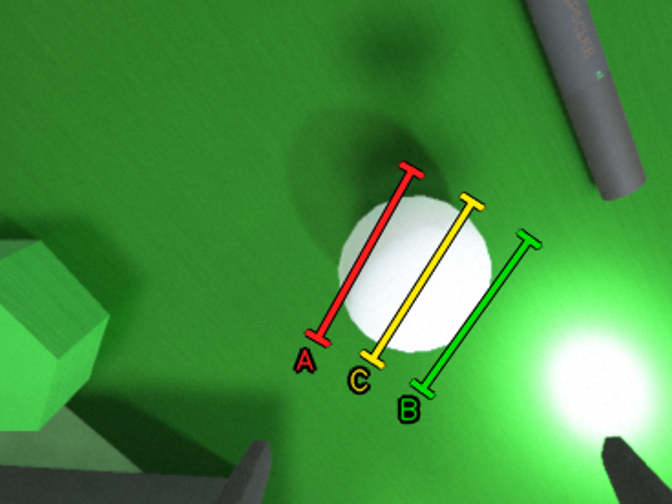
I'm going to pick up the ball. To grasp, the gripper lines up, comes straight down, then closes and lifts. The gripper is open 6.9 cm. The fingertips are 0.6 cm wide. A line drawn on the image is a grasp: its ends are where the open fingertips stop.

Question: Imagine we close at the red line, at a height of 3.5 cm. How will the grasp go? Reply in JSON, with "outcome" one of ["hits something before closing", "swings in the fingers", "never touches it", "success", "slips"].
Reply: {"outcome": "slips"}
